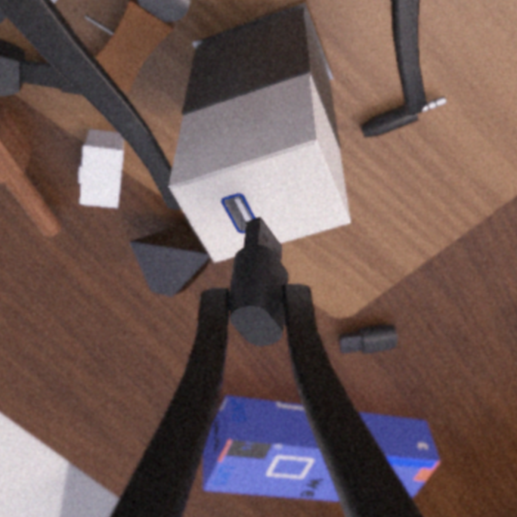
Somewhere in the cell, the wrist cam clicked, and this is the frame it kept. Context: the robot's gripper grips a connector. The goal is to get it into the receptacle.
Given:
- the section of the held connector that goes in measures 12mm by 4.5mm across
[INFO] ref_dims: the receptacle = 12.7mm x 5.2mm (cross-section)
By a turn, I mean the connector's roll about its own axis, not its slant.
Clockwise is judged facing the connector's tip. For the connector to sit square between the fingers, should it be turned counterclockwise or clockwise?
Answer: Counterclockwise

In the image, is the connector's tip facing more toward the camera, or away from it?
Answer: Away
